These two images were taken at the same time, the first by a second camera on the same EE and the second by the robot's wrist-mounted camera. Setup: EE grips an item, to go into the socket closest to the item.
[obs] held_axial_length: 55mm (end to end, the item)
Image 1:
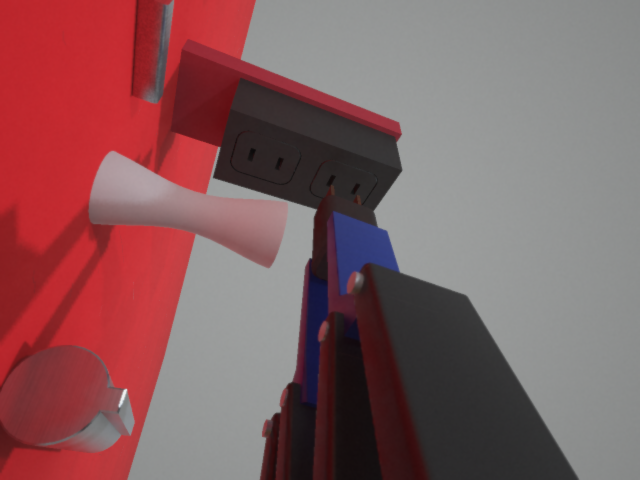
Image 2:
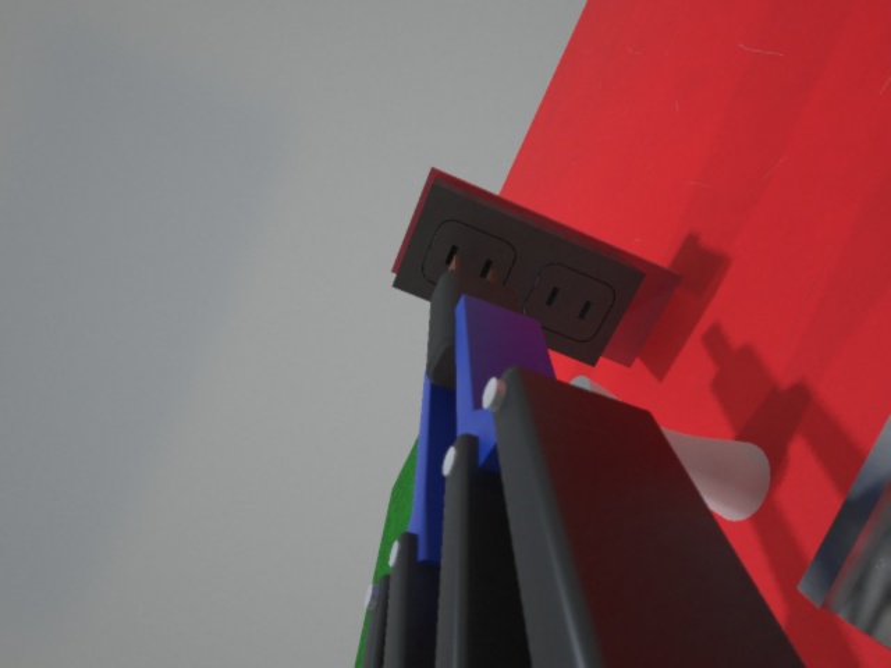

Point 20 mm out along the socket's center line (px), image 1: (344, 214)
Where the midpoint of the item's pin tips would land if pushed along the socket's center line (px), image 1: (342, 183)
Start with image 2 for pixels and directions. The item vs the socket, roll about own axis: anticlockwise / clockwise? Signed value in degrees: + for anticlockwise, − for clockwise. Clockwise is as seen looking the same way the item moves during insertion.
0
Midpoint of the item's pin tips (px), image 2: (471, 270)
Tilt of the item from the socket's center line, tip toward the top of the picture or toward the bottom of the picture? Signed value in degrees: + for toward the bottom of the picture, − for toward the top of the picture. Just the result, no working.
-14
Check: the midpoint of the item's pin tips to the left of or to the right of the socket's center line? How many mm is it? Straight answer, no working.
1 mm right
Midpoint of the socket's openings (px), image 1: (343, 185)
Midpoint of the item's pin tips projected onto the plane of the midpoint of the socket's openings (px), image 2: (470, 264)
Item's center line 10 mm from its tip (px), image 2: (472, 285)
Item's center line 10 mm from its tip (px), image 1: (343, 206)
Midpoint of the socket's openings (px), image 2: (468, 262)
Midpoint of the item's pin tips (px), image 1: (342, 195)
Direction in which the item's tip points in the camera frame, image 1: [0.01, -0.56, 0.83]
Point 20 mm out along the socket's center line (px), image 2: (470, 276)
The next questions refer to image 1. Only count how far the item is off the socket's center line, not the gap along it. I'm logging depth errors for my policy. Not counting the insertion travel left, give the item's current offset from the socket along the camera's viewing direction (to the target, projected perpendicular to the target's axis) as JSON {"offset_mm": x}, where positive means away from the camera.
{"offset_mm": -1}
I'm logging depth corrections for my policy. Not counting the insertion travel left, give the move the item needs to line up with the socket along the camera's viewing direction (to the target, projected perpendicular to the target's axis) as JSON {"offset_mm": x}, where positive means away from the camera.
{"offset_mm": 1}
